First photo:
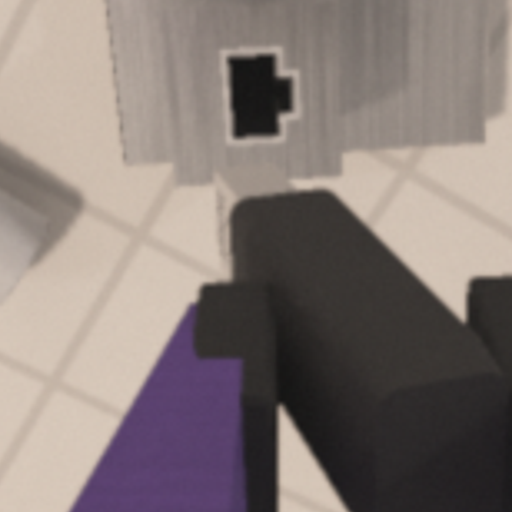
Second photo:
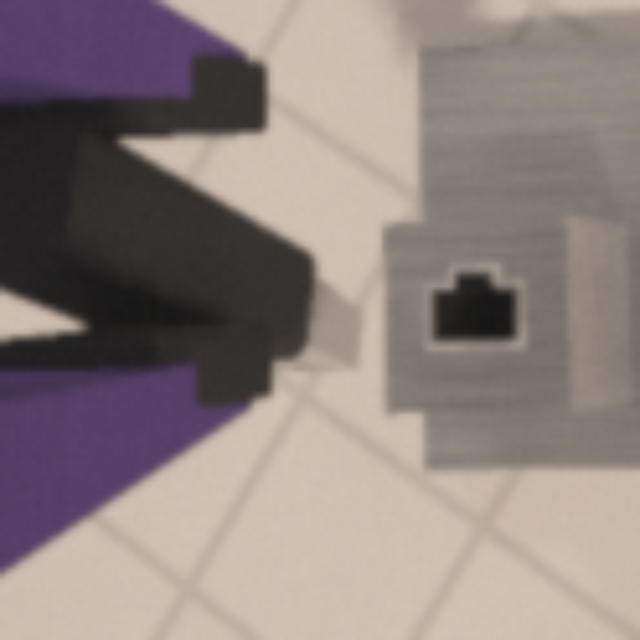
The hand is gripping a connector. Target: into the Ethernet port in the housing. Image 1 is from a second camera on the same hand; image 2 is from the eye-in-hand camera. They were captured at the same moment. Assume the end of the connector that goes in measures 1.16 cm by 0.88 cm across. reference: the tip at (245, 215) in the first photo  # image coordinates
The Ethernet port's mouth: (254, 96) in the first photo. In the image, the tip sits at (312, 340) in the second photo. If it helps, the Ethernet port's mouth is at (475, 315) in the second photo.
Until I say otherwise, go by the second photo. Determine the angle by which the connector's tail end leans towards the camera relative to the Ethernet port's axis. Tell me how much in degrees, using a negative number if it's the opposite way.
-1
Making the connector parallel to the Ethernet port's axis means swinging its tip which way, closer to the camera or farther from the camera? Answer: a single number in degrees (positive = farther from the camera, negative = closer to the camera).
1
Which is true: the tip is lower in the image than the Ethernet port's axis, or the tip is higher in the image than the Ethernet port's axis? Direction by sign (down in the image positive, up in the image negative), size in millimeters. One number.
3.0
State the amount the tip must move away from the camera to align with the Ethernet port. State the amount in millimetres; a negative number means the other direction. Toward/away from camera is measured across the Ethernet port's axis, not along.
0.0
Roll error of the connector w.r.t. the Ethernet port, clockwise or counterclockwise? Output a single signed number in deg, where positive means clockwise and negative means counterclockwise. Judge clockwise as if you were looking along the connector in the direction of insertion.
1
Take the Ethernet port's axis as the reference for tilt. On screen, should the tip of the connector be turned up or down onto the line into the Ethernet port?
up
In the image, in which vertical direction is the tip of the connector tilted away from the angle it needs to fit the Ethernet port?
Down
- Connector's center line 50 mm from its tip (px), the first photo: (415, 430)
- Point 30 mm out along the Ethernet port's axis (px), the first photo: (264, 167)
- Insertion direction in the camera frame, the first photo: [-0.09, -0.51, 0.86]
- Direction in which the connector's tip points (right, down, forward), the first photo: [-0.31, -0.47, 0.82]
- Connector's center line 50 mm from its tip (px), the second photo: (34, 205)
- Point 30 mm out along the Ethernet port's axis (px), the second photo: (375, 313)
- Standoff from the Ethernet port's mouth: 45.5 mm
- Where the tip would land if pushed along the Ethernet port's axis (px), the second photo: (474, 338)
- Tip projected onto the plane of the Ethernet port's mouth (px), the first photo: (233, 97)
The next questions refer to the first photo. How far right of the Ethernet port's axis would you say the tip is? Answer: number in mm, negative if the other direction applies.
-3.0
